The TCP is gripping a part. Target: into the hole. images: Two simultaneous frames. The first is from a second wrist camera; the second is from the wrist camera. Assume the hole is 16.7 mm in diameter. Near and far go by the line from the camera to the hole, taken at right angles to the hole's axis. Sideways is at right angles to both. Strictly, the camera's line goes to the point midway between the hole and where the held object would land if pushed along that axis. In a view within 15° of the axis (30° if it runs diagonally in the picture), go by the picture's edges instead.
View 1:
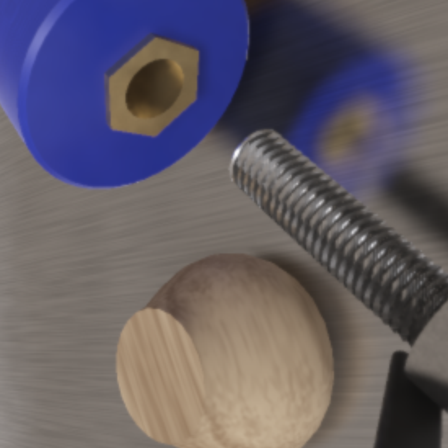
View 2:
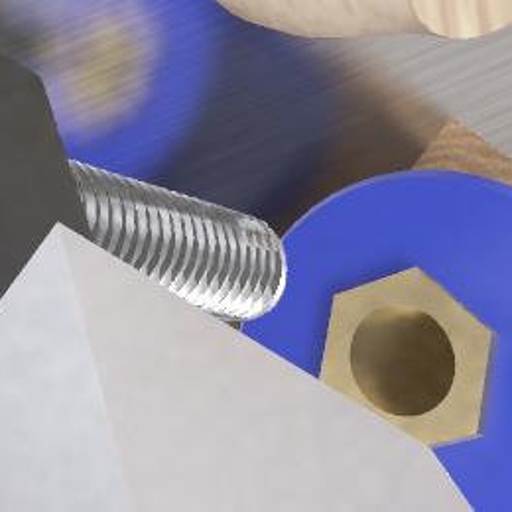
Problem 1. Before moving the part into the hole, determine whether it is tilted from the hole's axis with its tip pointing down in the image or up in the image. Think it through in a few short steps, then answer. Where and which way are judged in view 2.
Tip at [242, 268]
30 mm back along its center line: [118, 236]
If it were straight, that would be at [114, 223]
The difference has a component of 10.9 px down in the image
At about 7.53 px/mm, that's 10.9 / 7.53 = 1.4 mm
Its tail end leans asin(1.4 / 30) = 3° that way, so its tip points up in the image
So: Up
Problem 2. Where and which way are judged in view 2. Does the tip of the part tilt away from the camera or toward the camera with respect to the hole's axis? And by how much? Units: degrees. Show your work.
If it were straight, the part would be seen about 35° from end-on
It's seen about 32° from end-on
Its tail end leans 35 - 32 = 3° toward the camera, so its tip points away from the camera
So: Away, 3°
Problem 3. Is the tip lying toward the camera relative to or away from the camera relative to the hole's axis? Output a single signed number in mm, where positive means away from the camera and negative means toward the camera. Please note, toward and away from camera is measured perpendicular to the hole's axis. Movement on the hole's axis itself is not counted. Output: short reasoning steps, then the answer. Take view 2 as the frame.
View 2: tip at [242, 268], hole at [400, 359]
View 1: tip at [255, 157], hole at [155, 89]
Let g be the gap along the axis, d the offset away from view 2's camera, and s the offset downward in view 2
s ≈ -5.5 mm
In view 2 it looks 23.0 mm out along the axis: 0.45 g + 0.89 d + 0.03 s = 23.0
In view 1 it looks 28.1 mm out along the axis: 0.68 g + 0.48 d - 0.56 s = 28.1
Solving: g = 28.6 mm, d = 11.5 mm
So: 11.5
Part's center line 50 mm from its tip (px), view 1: [403, 287]
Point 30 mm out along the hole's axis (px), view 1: [221, 154]
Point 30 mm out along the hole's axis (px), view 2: [295, 326]
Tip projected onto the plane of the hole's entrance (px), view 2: [341, 303]
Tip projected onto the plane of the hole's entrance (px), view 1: [191, 97]
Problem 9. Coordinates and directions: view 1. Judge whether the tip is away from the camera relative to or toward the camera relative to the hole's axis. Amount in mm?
Away, 11.7 mm
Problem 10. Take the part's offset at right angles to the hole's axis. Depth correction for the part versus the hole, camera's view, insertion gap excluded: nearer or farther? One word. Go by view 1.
nearer
